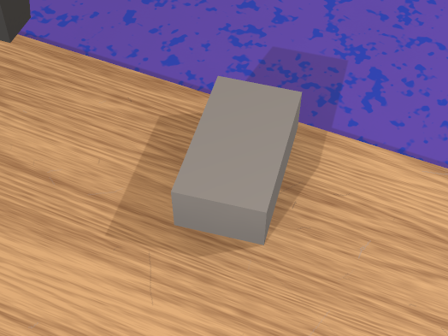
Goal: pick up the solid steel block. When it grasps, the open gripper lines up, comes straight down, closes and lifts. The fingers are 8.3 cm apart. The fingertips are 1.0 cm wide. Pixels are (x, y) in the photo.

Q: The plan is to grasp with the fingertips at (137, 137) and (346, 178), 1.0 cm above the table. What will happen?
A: It's held firmly, and lifts cleanly.
